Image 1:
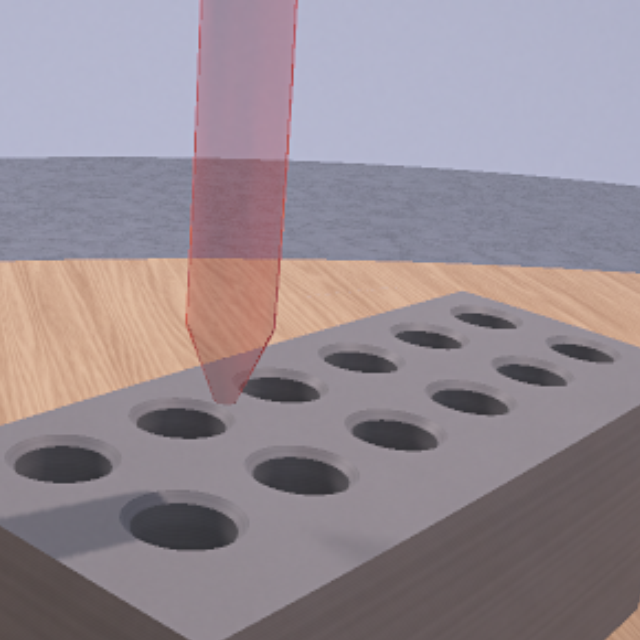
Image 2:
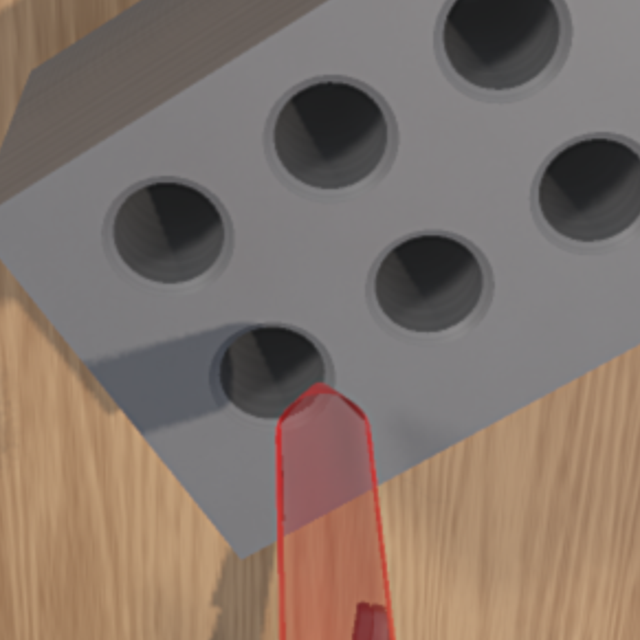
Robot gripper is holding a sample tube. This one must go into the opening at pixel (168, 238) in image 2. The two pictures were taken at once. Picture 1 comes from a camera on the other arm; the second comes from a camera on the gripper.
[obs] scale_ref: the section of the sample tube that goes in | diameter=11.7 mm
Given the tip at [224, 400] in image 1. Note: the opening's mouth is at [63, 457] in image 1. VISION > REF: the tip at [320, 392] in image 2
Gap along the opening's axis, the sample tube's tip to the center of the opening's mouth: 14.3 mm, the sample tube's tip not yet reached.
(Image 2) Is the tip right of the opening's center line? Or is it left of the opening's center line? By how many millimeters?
right, 20 mm

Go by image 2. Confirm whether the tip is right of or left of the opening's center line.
right

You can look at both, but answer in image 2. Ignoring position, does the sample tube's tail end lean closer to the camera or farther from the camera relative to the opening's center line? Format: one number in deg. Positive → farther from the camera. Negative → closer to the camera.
0

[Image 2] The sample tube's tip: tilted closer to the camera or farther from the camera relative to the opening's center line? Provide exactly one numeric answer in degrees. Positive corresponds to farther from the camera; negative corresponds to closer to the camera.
0

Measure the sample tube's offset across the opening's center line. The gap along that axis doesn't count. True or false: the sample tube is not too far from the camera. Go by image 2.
False
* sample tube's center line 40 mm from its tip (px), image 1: [244, 98]
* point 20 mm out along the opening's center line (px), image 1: [64, 328]
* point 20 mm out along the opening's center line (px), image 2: [159, 306]
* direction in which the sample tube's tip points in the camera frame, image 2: [-0.04, -0.47, 0.88]
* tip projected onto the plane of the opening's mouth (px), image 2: [316, 340]
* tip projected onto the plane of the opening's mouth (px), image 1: [217, 496]
